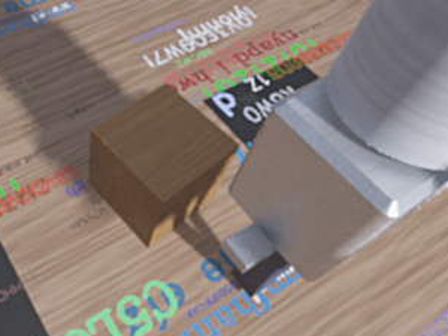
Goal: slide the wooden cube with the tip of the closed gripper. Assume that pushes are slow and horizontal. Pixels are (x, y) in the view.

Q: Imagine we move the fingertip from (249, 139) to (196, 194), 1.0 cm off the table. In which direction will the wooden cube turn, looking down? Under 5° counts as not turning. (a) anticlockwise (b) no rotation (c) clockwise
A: c
